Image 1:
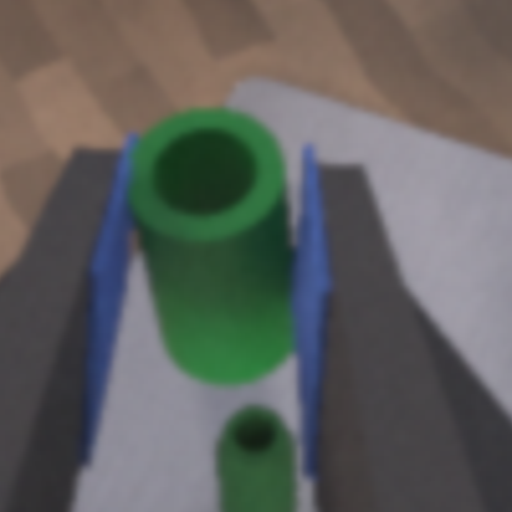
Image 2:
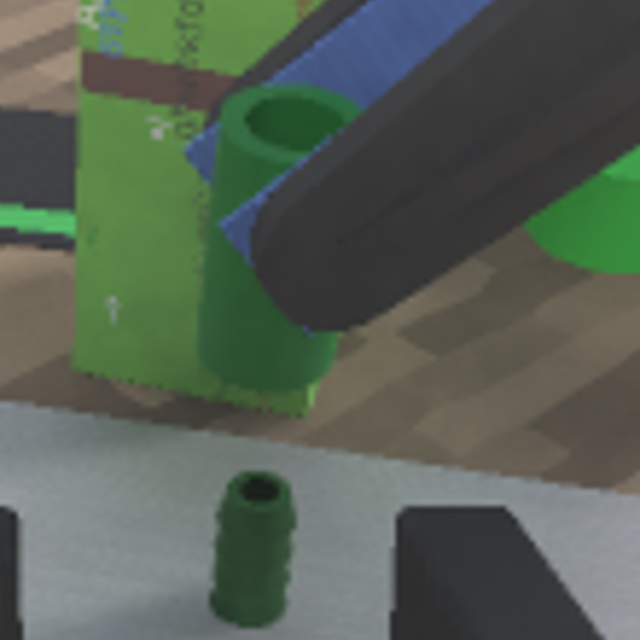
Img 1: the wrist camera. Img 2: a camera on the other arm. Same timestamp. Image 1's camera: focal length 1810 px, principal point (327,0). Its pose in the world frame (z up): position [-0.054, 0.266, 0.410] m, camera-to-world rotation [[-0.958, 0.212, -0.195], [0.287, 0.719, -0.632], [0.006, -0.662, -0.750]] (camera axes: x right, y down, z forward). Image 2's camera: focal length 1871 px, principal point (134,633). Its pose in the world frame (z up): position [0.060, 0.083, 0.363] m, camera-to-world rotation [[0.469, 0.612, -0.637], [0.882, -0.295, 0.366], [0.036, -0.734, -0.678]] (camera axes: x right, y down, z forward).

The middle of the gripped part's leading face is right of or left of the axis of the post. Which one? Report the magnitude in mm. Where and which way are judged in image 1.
Left, 1.7 mm
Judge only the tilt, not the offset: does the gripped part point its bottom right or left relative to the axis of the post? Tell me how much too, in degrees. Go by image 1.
Right, 3°
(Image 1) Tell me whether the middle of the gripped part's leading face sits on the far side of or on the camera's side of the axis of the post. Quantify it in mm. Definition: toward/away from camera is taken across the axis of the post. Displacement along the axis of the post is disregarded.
Far side, 1.8 mm
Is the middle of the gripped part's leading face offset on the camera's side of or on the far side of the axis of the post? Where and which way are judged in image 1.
Far side
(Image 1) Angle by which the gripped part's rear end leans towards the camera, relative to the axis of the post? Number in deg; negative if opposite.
1
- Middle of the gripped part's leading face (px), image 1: (231,323)
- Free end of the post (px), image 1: (255,434)
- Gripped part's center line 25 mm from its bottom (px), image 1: (206,178)
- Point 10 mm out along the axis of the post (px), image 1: (252,387)
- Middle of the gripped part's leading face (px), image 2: (264,350)
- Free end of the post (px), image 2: (259,490)
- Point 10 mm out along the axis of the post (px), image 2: (267,416)
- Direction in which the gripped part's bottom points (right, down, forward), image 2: [-0.07, 0.70, 0.72]
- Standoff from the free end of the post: 19.9 mm
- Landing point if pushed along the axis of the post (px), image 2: (249,502)
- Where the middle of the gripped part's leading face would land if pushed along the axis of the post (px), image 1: (238,420)
